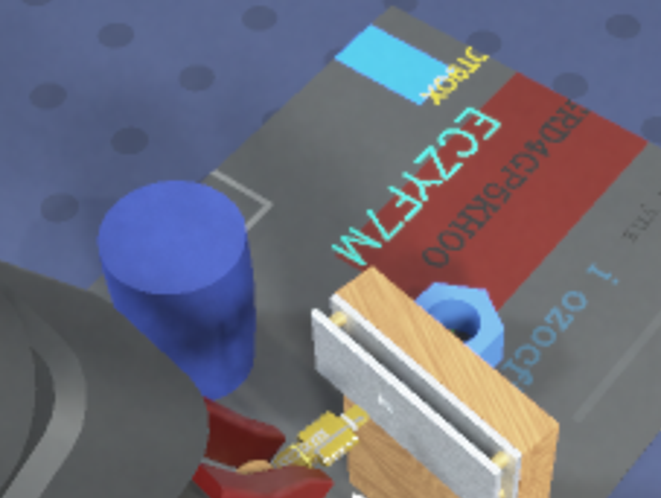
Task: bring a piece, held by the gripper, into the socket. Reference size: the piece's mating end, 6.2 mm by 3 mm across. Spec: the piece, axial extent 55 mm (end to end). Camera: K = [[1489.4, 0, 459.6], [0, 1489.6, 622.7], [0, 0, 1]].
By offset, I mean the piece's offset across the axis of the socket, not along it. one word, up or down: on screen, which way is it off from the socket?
up

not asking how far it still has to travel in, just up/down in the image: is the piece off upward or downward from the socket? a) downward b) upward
b
